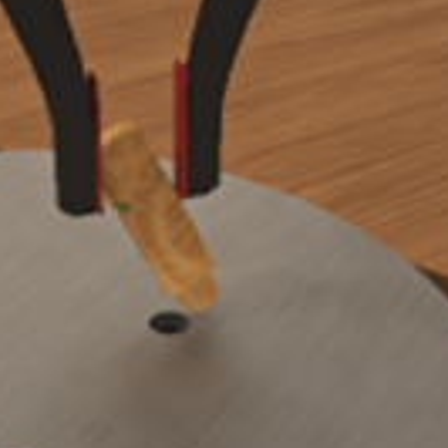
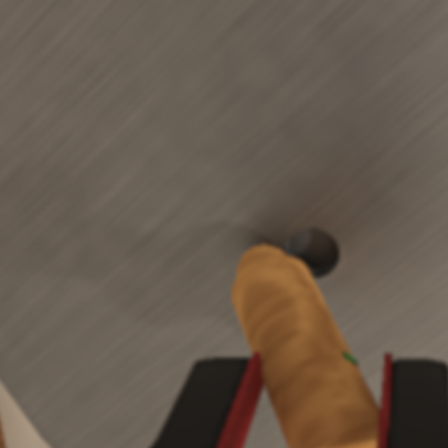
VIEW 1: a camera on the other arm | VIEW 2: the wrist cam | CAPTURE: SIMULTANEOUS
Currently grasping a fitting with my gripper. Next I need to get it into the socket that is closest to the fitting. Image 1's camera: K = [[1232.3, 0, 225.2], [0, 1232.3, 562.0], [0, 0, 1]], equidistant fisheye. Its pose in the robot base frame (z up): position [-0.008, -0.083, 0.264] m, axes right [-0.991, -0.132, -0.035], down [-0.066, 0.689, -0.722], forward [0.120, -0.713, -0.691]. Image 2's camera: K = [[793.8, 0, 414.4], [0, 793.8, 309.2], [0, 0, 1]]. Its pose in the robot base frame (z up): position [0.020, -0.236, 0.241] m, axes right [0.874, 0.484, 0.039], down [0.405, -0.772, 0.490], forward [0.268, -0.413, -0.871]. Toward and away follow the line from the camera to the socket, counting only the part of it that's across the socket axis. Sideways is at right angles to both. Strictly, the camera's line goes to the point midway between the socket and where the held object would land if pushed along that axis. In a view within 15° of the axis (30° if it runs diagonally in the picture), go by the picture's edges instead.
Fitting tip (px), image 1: (203, 302)
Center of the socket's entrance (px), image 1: (169, 322)
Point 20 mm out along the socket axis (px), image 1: (169, 236)
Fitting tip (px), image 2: (260, 263)
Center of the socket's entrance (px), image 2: (312, 253)
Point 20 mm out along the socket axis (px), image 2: (293, 311)
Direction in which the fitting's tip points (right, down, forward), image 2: [-0.39, -0.62, 0.68]
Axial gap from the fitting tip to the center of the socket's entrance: 3.2 mm
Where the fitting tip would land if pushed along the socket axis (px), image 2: (264, 254)
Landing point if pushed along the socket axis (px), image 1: (203, 315)
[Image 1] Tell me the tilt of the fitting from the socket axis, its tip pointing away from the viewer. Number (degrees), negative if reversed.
-7
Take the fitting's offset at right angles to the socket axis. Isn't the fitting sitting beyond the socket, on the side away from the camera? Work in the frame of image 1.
Yes
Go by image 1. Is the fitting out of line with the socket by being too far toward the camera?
No
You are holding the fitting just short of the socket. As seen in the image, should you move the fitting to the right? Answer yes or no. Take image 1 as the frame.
No
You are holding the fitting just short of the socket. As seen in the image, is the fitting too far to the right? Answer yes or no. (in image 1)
Yes
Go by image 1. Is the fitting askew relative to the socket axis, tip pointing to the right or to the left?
Right
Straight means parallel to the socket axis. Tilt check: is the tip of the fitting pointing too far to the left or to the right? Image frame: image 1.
right
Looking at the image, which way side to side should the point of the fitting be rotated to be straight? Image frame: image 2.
Right
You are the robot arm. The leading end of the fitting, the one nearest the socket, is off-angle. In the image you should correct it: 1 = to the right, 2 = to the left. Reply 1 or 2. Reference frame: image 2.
1
